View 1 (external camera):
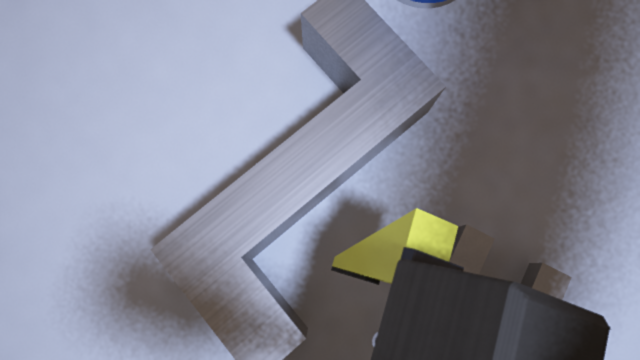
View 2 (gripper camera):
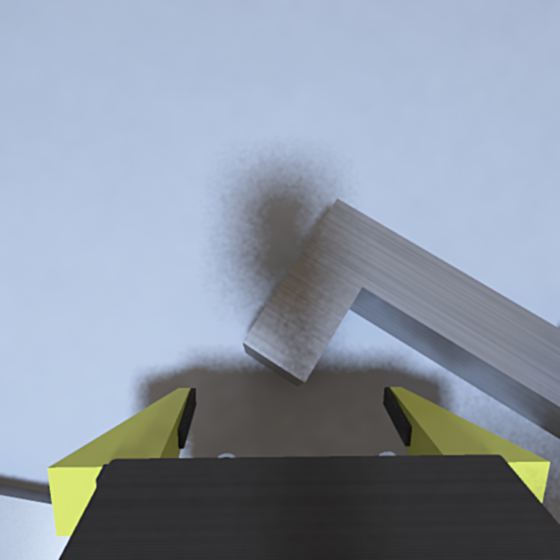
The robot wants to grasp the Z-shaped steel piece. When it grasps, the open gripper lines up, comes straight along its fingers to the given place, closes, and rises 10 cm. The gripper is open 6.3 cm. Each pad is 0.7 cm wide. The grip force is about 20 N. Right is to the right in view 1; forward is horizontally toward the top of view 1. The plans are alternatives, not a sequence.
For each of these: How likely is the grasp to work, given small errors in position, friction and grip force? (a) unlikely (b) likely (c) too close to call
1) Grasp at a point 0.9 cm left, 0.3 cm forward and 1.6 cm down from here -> a
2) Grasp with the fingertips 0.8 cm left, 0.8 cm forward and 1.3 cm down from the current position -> a
